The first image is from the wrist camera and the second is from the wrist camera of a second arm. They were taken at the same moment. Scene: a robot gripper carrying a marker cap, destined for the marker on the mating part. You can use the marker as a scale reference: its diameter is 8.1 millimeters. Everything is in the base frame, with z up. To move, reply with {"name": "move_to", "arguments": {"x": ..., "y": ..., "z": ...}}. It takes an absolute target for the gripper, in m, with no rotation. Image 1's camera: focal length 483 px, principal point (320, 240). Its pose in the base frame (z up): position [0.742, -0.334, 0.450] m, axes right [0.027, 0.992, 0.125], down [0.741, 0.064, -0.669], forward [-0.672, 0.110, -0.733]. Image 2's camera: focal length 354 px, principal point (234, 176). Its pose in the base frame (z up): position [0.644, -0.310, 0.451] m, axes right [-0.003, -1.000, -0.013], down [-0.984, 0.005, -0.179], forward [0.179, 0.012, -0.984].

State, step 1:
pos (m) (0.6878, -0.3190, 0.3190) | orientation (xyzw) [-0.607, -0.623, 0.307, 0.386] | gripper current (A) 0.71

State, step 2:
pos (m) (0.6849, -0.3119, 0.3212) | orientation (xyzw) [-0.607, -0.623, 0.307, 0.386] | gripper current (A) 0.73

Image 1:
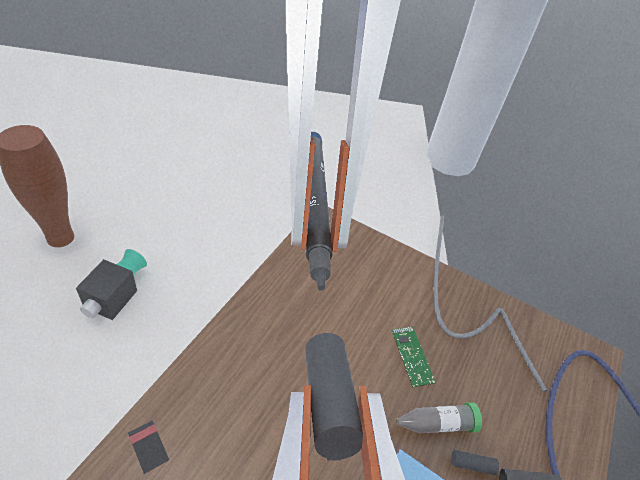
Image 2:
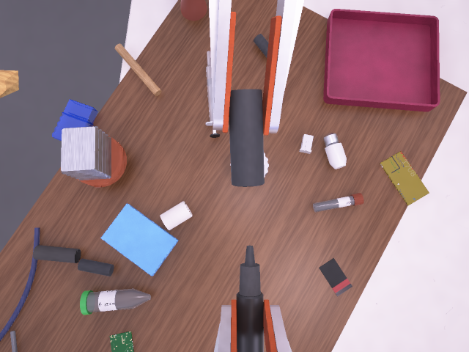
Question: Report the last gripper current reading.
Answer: 0.73 A
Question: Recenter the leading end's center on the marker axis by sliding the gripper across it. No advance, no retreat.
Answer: {"name": "move_to", "arguments": {"x": 0.6843, "y": -0.3125, "z": 0.3247}}
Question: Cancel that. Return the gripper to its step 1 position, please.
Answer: {"name": "move_to", "arguments": {"x": 0.6878, "y": -0.3190, "z": 0.3190}}
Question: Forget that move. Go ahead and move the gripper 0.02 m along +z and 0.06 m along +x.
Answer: {"name": "move_to", "arguments": {"x": 0.7449, "y": -0.3119, "z": 0.3412}}
